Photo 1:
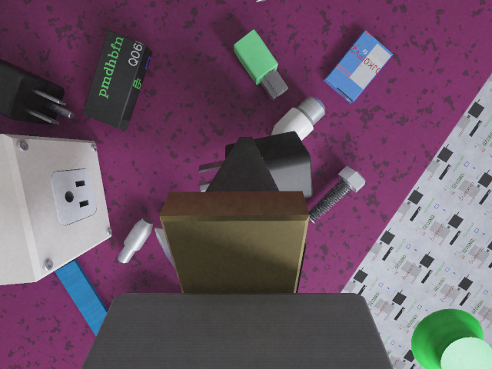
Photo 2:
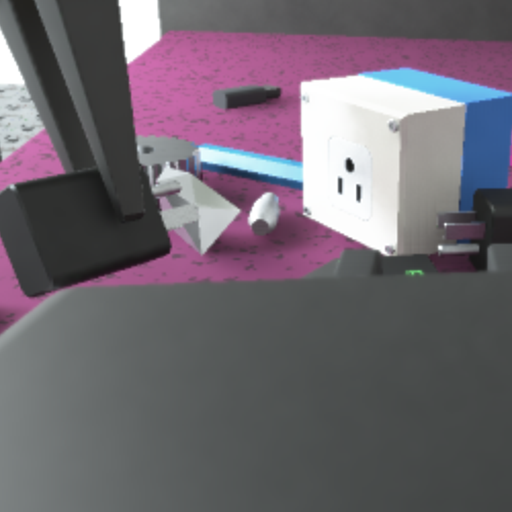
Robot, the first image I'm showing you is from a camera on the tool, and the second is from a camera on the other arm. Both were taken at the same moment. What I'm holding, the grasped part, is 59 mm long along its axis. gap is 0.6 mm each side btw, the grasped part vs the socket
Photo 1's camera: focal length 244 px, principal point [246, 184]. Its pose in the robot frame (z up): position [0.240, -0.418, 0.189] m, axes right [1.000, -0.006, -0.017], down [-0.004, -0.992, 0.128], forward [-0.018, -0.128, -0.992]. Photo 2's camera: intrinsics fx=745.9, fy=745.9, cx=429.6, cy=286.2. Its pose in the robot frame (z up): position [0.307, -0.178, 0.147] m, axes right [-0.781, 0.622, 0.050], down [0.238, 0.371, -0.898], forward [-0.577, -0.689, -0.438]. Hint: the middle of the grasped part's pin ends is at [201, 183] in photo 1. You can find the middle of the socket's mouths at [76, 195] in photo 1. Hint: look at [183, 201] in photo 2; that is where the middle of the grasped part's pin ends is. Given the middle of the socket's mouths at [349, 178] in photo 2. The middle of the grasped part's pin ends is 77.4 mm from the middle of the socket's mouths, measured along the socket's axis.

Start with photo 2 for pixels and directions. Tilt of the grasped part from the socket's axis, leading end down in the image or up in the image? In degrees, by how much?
2 deg up
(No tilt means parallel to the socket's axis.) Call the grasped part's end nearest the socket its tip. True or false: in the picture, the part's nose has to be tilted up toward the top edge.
False
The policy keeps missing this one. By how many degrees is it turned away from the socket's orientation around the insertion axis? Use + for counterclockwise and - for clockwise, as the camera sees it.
28°
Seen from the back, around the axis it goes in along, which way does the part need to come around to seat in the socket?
Clockwise
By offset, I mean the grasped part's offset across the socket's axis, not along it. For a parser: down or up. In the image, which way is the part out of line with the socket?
up
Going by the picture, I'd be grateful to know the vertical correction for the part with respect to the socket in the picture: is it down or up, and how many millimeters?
Down, 5.1 mm
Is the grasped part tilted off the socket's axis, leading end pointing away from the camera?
yes
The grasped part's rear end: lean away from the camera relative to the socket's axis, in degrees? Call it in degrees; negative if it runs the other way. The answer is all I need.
-5
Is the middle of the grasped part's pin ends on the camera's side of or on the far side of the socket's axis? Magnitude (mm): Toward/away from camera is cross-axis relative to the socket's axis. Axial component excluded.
2.4 mm to the camera's side
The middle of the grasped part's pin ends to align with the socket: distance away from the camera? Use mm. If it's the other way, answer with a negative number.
2.4
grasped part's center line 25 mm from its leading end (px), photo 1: [244, 174]
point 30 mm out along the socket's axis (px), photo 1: [125, 190]
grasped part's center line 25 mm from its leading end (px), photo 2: [119, 218]
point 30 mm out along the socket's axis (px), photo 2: [291, 191]
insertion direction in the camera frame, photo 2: [0.72, -0.27, 0.64]
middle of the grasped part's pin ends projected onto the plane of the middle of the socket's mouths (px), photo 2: [349, 166]
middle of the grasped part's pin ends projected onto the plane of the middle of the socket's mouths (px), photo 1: [69, 196]
